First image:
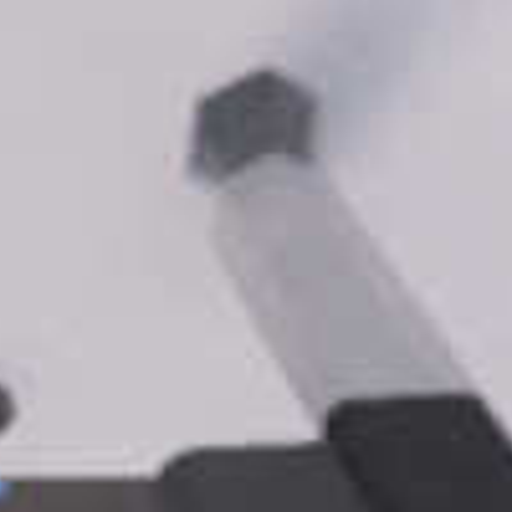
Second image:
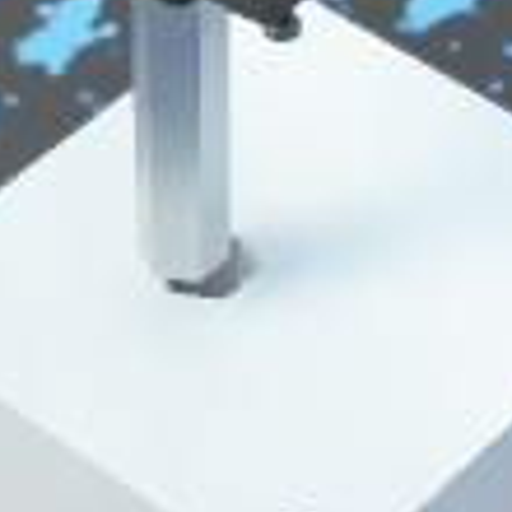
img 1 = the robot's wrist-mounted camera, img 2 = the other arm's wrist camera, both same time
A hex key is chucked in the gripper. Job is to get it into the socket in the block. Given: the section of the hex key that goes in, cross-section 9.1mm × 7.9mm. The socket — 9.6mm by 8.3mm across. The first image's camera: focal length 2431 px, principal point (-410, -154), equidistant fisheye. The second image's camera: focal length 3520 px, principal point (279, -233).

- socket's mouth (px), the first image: (256, 137)
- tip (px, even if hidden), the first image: (268, 210)
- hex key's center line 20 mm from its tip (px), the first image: (359, 352)
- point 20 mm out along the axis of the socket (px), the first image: (343, 269)
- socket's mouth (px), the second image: (206, 260)
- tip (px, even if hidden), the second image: (183, 254)
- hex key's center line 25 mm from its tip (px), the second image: (181, 59)
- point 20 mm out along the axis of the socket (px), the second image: (204, 107)
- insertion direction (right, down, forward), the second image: [0.00, 0.80, 0.61]
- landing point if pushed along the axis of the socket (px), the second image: (184, 281)
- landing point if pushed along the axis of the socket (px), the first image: (254, 187)
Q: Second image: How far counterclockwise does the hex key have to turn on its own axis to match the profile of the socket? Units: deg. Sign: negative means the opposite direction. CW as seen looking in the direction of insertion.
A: -2
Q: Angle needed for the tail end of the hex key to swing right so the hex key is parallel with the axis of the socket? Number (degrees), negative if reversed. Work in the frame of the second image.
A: 0
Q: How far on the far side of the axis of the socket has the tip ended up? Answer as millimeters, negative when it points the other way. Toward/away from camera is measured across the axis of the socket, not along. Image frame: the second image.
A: -2.9
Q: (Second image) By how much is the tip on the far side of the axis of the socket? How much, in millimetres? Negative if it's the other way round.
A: -2.9
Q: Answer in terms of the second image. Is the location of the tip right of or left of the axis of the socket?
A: left
